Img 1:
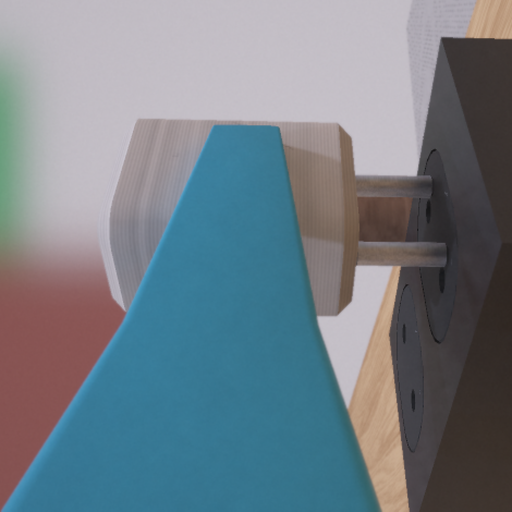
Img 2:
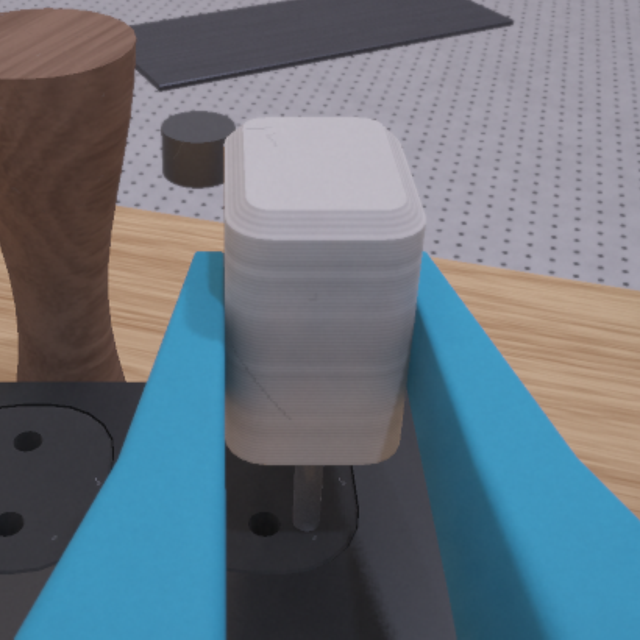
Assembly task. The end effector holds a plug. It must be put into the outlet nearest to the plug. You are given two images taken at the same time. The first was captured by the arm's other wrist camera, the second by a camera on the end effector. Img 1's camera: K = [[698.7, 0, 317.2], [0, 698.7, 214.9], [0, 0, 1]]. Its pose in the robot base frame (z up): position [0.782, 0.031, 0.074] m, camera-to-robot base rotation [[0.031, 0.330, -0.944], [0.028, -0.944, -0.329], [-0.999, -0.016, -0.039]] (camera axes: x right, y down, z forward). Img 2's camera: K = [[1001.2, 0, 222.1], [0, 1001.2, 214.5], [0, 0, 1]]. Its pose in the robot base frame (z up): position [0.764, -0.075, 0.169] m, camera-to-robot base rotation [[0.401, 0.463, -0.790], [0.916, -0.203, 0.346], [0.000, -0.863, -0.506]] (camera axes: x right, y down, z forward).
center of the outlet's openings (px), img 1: (434, 243)
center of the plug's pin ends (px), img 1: (439, 219)
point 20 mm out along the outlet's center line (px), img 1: (334, 242)
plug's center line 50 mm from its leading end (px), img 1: (177, 214)
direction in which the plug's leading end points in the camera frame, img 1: [1.00, 0.02, 0.04]
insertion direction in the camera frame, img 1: [1.00, 0.02, 0.04]
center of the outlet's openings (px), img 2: (262, 480)
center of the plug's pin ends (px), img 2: (301, 479)
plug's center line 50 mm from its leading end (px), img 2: (315, 225)
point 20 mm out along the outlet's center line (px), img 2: (264, 388)
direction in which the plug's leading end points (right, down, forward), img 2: [0.00, 0.86, 0.51]
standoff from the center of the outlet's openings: 0.2 mm
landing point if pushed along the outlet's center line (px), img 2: (301, 480)
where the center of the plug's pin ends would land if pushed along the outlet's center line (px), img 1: (440, 219)

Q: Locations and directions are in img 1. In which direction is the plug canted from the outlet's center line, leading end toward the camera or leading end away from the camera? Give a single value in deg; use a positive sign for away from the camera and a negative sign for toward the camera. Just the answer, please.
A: 0

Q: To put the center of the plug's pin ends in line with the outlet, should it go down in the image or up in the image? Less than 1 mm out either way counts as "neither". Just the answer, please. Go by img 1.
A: down

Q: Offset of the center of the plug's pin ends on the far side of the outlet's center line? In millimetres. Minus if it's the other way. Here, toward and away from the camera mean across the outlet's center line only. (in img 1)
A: -4.6

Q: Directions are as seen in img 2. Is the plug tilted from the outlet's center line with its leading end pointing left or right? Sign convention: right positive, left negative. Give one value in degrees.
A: 0
